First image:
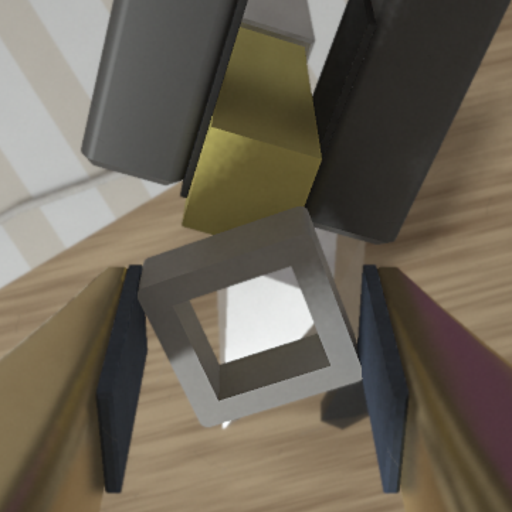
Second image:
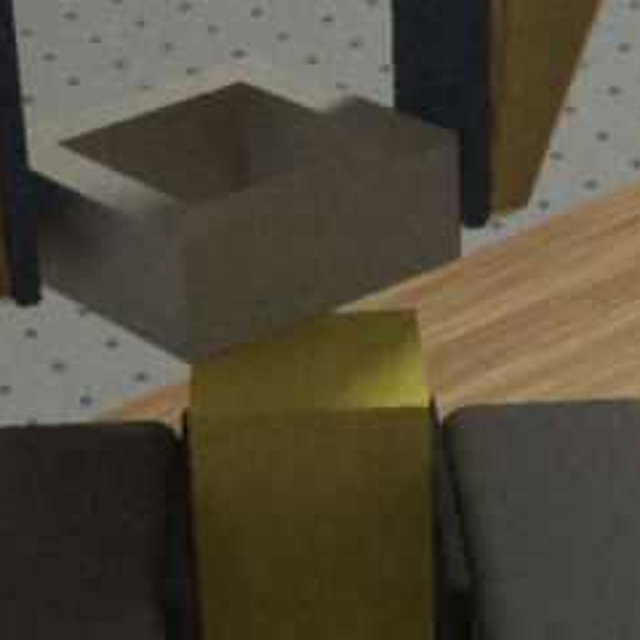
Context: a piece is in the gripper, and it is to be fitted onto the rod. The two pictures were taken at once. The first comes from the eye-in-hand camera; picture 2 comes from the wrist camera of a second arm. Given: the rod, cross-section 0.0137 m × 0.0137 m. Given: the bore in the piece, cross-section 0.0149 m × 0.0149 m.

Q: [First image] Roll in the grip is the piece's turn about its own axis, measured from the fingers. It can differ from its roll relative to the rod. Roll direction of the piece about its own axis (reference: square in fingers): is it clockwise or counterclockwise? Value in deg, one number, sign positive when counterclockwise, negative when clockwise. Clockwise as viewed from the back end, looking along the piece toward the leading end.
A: +20.4
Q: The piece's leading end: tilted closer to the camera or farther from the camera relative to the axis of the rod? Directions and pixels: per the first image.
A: Farther
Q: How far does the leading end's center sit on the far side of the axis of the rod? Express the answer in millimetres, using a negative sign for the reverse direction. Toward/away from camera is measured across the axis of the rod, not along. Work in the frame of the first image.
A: +15.2
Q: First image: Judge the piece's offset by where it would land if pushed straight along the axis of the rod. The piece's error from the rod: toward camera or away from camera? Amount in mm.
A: Away from camera, 15.2 mm.
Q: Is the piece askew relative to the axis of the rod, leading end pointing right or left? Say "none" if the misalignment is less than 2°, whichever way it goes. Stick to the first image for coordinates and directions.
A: none
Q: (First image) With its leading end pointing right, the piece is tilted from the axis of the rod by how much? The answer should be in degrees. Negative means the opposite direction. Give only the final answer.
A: -1.2
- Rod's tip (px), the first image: (250, 193)
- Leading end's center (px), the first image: (252, 302)
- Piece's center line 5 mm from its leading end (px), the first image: (252, 322)
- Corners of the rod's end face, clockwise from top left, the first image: (211, 126), (321, 159), (285, 255), (181, 226)
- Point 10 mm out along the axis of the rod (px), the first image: (249, 231)
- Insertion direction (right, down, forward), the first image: [0.01, -0.50, 0.87]
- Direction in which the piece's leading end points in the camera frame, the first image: [-0.01, -0.47, 0.88]
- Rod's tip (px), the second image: (306, 360)
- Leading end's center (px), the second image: (227, 260)
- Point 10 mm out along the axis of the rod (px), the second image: (299, 200)
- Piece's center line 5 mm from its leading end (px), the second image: (222, 187)
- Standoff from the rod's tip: 0.7 mm
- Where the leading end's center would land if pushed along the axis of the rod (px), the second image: (228, 270)
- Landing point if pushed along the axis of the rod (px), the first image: (252, 299)
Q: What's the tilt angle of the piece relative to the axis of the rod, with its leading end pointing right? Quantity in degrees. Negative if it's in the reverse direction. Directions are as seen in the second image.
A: +0.7
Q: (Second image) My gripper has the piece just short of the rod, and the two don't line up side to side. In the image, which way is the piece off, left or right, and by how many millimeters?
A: Left, 4.5 mm
